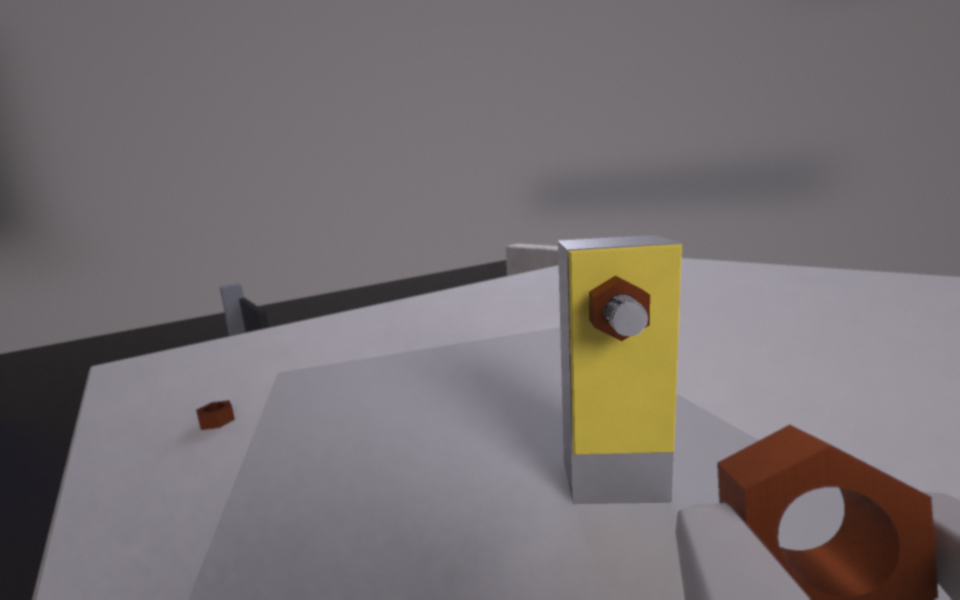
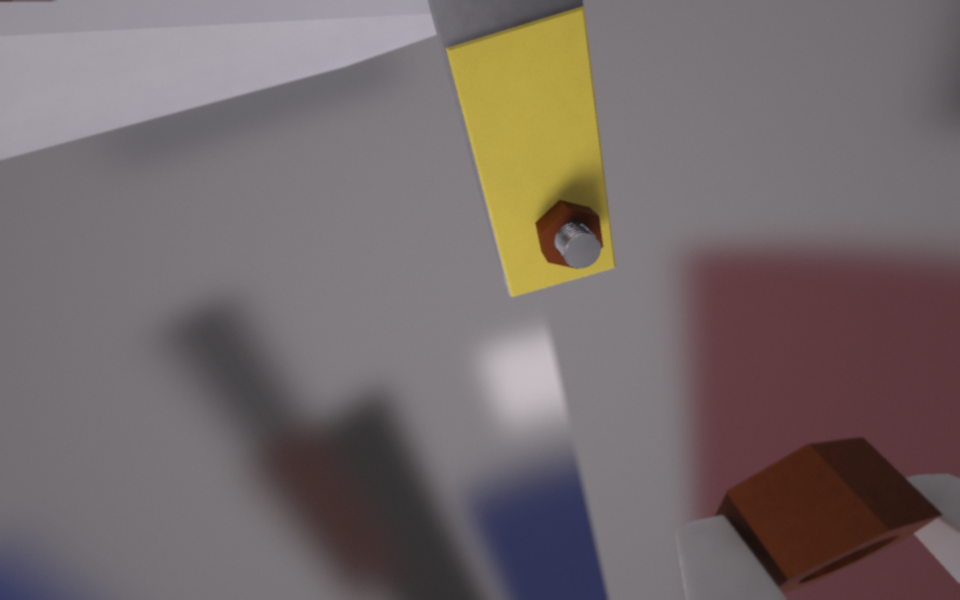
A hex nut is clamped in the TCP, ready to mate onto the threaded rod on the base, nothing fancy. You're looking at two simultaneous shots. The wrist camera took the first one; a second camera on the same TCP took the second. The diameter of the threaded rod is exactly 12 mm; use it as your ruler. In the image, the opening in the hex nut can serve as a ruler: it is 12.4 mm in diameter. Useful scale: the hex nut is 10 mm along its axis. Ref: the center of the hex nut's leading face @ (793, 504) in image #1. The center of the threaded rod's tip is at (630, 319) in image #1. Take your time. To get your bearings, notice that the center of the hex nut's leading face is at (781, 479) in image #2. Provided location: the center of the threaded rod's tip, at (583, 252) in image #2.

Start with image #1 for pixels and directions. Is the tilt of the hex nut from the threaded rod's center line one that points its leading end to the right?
yes

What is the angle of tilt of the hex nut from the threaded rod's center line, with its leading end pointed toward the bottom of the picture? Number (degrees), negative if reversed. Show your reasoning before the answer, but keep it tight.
Leading end at (793, 504)
10 mm back along its center line: (836, 540)
If it were straight, that would be at (847, 562)
The difference has a component of 19.1 px toward the top of the picture
At about 7.38 px/mm, that's 19.1 / 7.38 = 2.6 mm
Its tail end leans asin(2.6 / 10) = 15° that way, so its leading end points toward the bottom of the picture
Answer: 15

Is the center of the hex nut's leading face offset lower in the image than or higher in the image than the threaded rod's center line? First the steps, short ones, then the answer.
Leading end at (793, 504), threaded rod at (630, 319)
Gap along the axis ≈ 85.8 mm
Pushed straight on, it lands at (628, 325)
Its miss has a component of 5.7 px toward the bottom of the picture
Scale that way ≈ 2.94 px/mm
Offset = 5.7 / 2.94 = 1.9 mm
Answer: lower
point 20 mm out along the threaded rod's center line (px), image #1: (649, 339)
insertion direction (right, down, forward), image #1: [0.06, -0.23, 0.97]
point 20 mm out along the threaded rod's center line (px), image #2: (606, 280)
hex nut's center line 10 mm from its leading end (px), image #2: (846, 558)
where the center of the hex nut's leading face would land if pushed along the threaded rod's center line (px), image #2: (583, 246)
